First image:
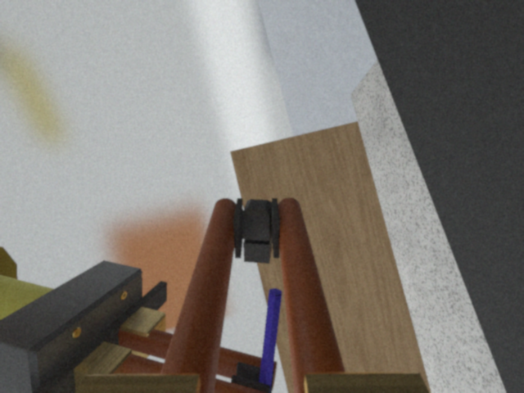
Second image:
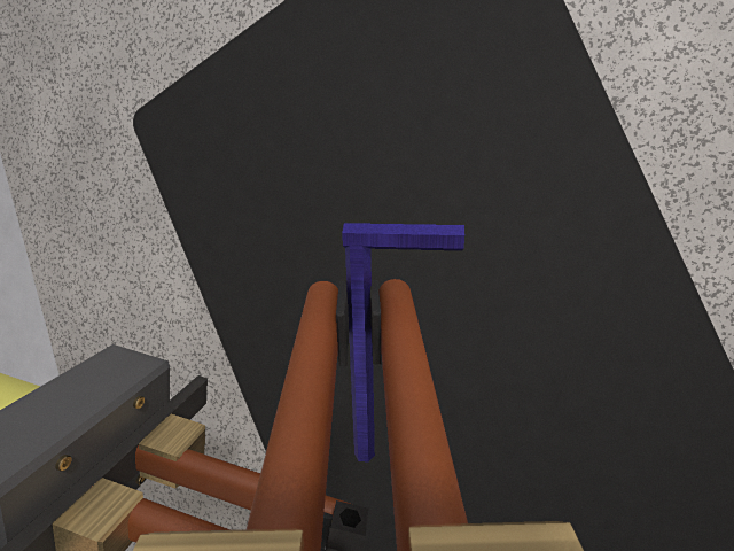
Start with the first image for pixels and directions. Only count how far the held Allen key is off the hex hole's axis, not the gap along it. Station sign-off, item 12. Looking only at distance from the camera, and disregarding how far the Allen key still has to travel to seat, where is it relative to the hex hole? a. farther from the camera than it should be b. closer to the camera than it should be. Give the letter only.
b
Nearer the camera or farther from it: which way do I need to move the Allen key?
Farther from it.
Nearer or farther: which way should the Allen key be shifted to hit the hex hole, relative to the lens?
Farther
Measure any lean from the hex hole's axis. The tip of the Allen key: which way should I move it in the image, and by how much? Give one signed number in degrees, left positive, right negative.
6°
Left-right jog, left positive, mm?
7.3 mm
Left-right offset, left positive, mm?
-7.3 mm
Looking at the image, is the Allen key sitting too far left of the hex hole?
No
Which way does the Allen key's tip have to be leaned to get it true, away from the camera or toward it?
Toward
